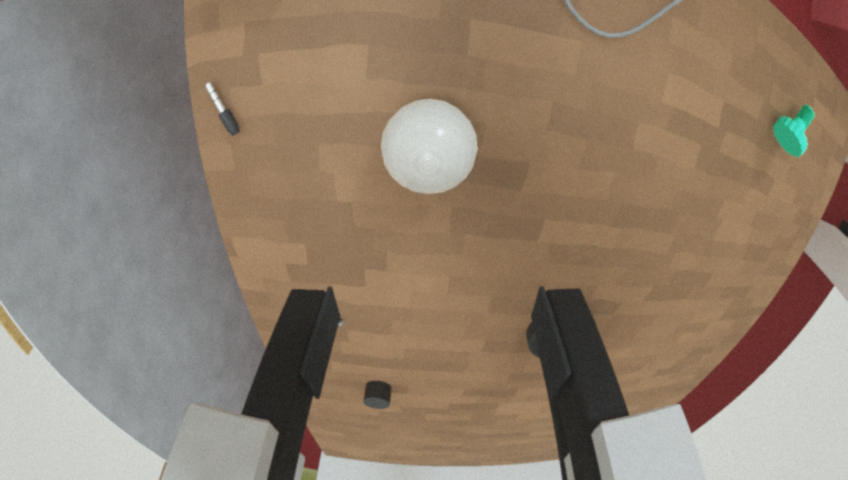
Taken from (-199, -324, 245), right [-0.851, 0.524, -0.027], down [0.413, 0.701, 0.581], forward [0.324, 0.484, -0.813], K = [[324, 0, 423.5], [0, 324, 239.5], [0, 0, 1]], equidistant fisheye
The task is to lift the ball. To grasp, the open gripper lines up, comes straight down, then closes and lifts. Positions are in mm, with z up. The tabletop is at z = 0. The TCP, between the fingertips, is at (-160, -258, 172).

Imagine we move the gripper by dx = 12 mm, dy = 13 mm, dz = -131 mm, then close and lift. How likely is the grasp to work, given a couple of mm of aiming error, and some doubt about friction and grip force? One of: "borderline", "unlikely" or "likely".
borderline

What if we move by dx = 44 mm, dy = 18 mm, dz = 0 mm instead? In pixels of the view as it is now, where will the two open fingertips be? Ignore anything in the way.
(293, 357) and (446, 365)

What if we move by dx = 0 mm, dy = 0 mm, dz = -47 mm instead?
(361, 225) and (509, 224)

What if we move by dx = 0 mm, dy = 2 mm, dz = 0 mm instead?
(341, 305) and (536, 305)

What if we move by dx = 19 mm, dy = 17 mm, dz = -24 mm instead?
(342, 301) and (493, 302)
